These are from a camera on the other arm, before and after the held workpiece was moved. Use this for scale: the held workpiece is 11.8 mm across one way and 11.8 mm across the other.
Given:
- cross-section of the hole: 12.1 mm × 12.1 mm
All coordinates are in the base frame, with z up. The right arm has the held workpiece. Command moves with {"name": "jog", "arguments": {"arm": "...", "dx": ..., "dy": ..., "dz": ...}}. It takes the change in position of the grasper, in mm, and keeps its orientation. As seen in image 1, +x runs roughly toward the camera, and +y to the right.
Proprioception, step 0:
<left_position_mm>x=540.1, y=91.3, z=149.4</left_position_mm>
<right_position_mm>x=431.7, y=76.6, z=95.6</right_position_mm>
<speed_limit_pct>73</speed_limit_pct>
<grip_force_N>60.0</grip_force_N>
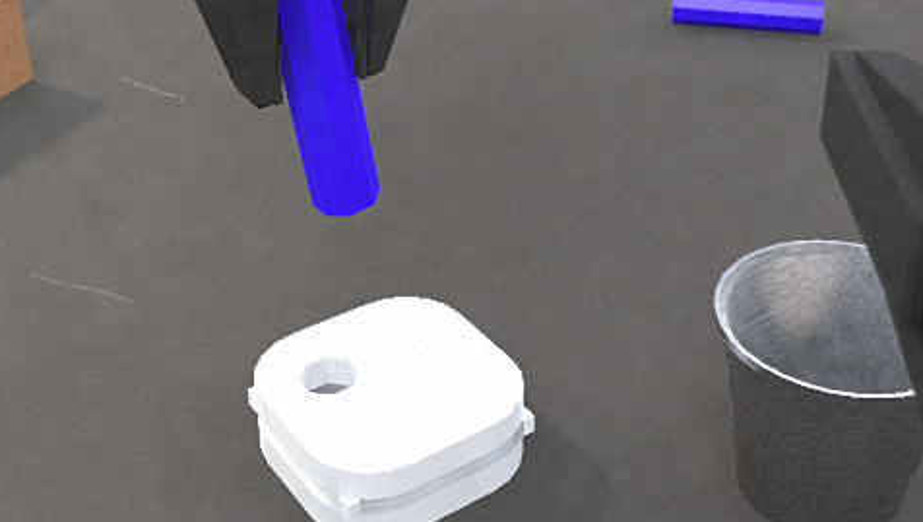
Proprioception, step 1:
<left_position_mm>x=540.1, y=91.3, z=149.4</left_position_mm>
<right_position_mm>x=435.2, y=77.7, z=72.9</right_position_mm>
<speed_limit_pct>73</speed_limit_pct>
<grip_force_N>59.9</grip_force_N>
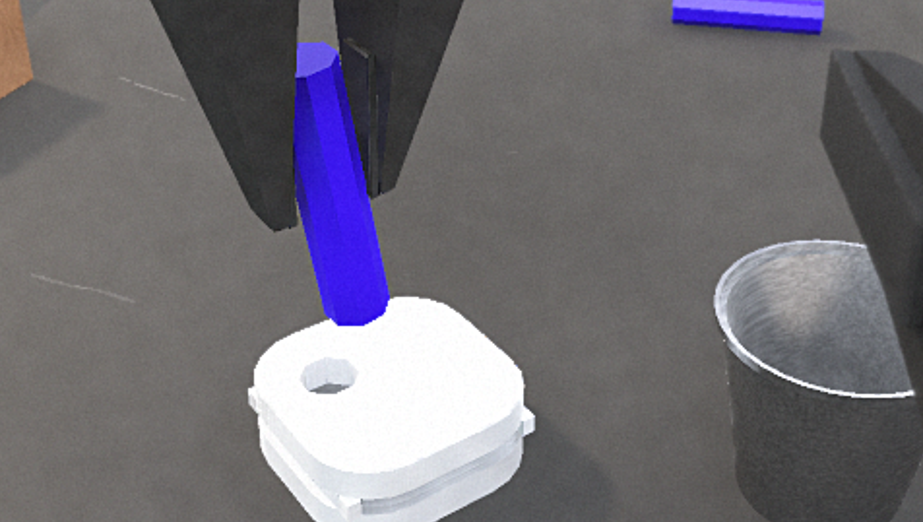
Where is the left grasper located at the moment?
x=540.1, y=91.3, z=149.4

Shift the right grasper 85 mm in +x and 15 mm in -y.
{"name": "jog", "arguments": {"arm": "right", "dx": 85.0, "dy": -15.0, "dz": 0.0}}
